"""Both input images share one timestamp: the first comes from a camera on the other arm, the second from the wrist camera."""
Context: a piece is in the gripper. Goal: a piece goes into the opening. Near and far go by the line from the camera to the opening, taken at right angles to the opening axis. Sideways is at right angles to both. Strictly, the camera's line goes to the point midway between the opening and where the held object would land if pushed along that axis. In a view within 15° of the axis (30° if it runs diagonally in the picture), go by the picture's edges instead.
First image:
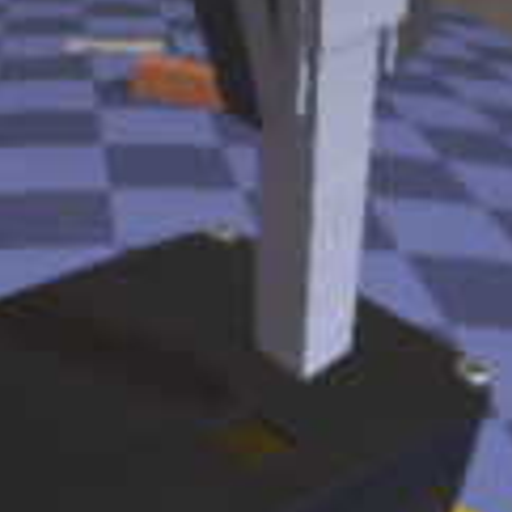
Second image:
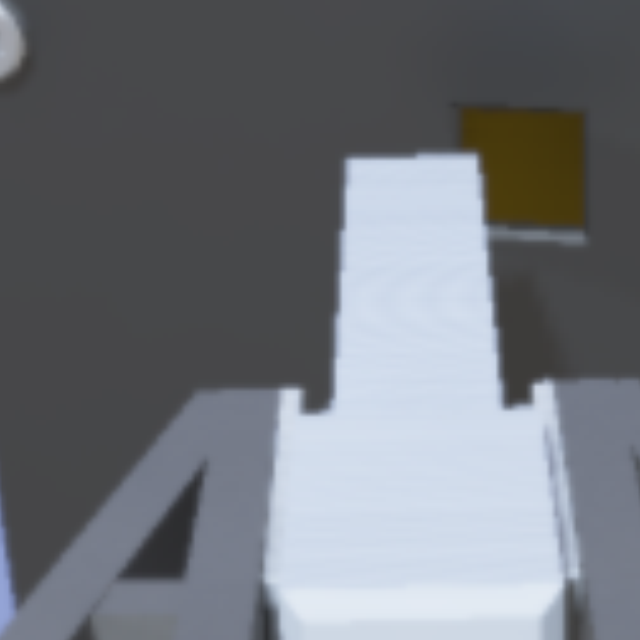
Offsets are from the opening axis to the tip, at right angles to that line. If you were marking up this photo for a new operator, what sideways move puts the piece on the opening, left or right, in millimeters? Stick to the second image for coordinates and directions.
Right, 5.1 mm
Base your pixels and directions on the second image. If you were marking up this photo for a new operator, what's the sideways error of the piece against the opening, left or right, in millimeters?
Left, 5.1 mm
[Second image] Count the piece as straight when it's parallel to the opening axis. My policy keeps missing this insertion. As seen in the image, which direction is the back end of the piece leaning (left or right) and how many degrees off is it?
Right, 10 degrees
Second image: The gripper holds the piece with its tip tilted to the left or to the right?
The tip is tilted to the left.
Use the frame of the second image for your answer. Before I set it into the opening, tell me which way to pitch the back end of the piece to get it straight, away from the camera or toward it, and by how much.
Away from the camera by 12°
